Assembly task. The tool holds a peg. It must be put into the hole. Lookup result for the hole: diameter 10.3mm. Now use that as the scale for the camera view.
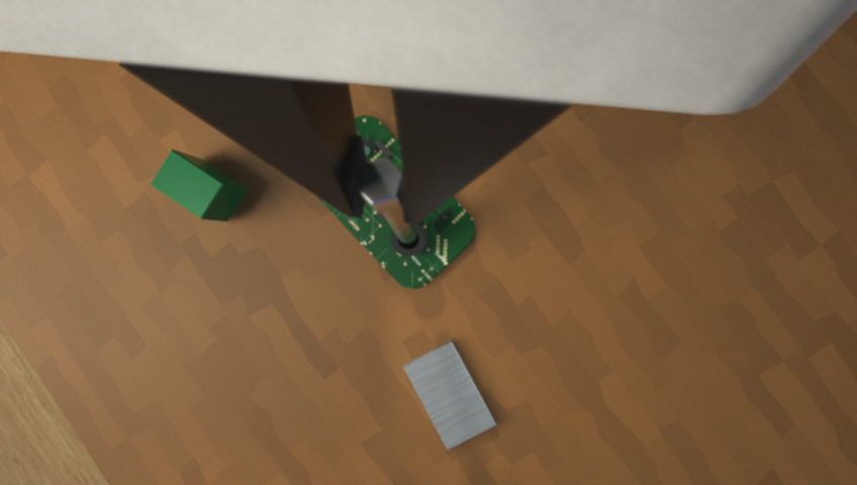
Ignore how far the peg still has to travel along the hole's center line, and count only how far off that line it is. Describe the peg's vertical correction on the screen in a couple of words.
Move it down
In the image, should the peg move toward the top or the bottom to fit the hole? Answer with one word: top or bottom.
bottom
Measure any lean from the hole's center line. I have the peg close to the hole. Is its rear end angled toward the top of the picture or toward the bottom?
Top
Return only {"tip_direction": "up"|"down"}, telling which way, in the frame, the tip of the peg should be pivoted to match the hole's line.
{"tip_direction": "up"}
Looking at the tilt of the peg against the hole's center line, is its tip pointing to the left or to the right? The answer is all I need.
Right
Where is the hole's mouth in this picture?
x=408, y=238
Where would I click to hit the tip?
x=407, y=233
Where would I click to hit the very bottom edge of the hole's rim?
x=408, y=249
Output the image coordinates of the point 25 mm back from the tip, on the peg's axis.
x=399, y=218
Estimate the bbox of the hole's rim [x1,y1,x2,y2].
[397, 227, 419, 249]
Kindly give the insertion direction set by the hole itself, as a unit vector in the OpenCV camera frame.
[0.05, 0.00, 1.00]
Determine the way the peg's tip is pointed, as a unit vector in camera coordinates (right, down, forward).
[0.08, 0.22, 0.97]
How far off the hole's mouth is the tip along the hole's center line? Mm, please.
Unclear when looking along the axis: roughly 0 to 15 mm. A look from the side would settle it.
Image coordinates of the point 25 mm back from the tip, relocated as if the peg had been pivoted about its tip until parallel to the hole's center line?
x=400, y=232
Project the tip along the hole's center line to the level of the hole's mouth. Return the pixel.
x=410, y=234
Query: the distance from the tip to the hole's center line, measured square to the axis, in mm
2.3 mm
